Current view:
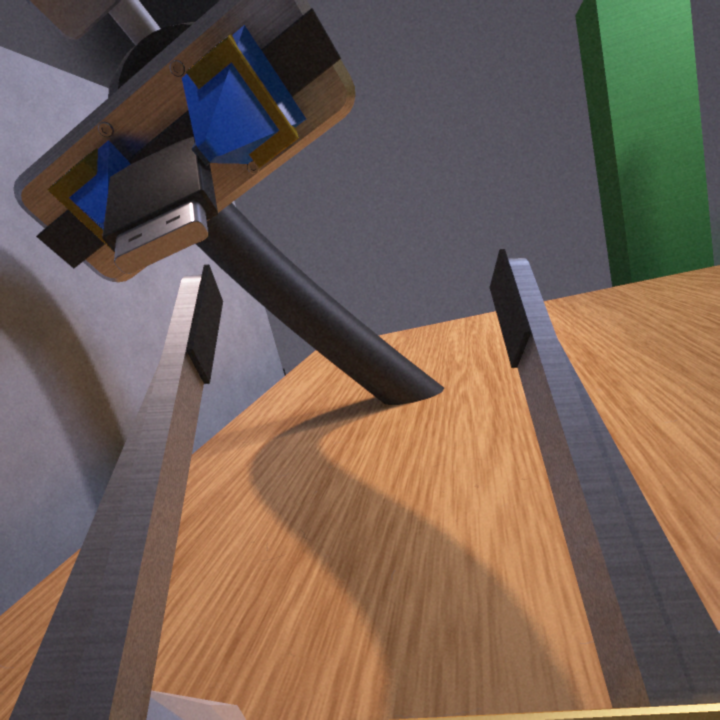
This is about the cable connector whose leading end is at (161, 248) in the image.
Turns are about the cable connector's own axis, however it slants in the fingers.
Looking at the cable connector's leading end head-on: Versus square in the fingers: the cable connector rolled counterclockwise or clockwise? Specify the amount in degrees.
12° clockwise
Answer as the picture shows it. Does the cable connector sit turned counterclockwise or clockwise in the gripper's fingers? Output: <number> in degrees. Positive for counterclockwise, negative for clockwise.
-12
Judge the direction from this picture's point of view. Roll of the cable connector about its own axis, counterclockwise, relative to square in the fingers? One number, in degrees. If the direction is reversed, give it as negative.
-12
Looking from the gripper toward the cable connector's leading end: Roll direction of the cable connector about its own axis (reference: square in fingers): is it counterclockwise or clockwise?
Counterclockwise
